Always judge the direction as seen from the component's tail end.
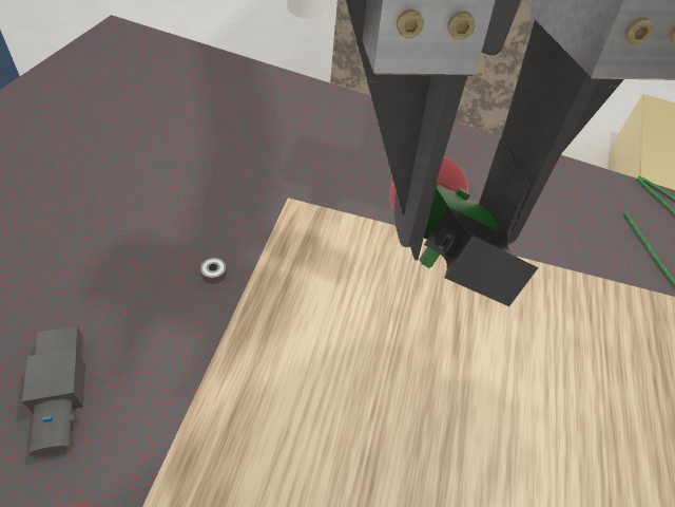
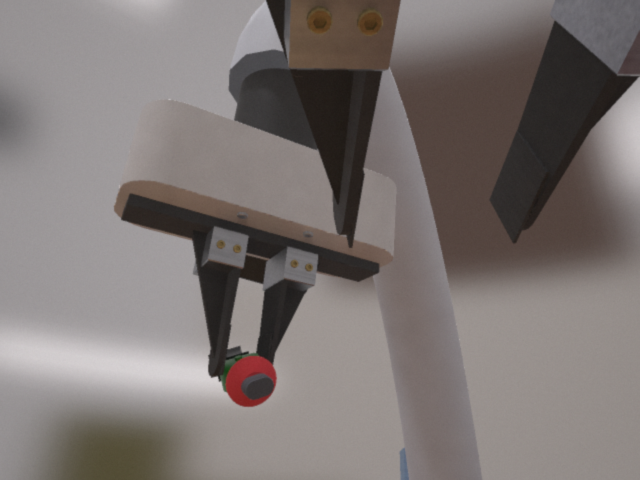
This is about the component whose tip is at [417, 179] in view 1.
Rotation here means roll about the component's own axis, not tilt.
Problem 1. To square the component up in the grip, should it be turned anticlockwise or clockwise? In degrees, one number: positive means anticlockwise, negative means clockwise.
26

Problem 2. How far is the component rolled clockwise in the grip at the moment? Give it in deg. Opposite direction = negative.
26
